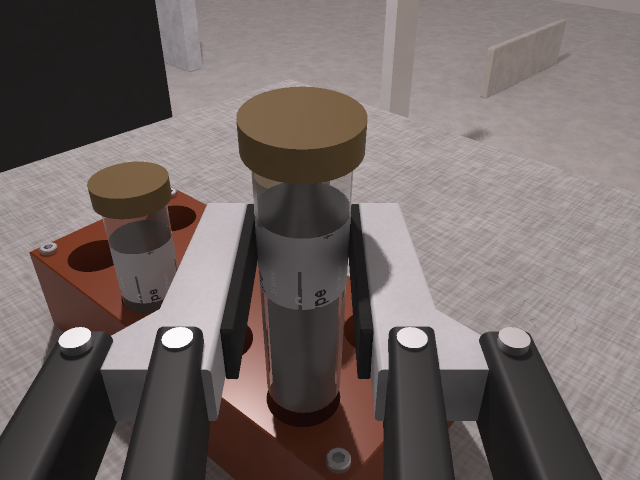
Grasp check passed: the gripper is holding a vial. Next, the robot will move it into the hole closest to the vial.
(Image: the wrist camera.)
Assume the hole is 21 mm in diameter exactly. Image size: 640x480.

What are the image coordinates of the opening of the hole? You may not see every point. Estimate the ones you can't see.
x=303, y=396
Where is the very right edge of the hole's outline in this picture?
x=340, y=395
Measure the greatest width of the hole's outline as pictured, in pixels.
73 px
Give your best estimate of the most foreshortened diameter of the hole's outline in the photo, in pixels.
58 px
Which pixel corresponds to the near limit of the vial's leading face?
x=304, y=411
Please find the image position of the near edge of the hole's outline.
x=304, y=427
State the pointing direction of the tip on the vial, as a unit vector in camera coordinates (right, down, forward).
[-0.01, 0.77, 0.64]
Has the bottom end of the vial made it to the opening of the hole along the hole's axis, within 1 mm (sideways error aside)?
No
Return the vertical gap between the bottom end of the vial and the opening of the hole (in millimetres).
7.2 mm
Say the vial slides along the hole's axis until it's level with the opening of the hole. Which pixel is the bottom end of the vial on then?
x=304, y=400
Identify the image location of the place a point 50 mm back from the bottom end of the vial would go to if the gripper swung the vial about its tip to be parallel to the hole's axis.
x=300, y=231
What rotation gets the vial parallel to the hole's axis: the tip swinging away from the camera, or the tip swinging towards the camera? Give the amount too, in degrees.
Towards, 6 degrees
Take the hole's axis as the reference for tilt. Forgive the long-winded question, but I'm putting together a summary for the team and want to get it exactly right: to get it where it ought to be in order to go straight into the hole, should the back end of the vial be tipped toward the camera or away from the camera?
Away
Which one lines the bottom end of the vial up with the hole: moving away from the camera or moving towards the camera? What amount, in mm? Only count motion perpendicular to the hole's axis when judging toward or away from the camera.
Away, 1.5 mm
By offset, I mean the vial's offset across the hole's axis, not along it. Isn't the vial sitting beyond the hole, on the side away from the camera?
No
